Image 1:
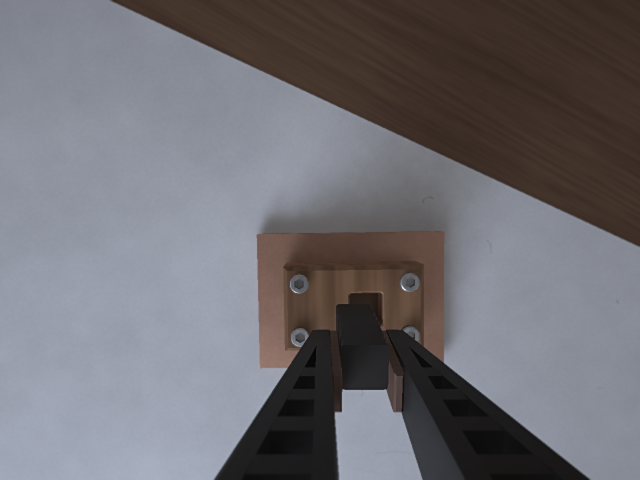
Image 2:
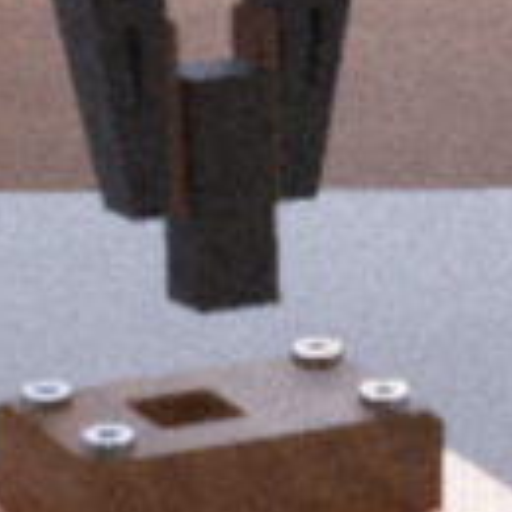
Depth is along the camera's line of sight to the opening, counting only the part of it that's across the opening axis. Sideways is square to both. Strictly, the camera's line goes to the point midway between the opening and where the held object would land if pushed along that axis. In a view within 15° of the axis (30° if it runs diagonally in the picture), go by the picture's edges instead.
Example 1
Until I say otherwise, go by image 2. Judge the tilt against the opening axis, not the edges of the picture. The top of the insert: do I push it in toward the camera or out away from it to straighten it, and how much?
In toward the camera, 5 degrees

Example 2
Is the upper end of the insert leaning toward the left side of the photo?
Yes

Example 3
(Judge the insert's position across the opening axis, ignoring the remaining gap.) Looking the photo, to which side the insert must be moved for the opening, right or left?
Left

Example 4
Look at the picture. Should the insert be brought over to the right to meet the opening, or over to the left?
left

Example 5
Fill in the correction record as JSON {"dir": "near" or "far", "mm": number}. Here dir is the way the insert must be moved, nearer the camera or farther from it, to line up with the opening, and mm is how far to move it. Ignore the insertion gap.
{"dir": "near", "mm": 2.7}

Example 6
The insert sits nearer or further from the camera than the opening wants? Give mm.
Further, 2.7 mm.
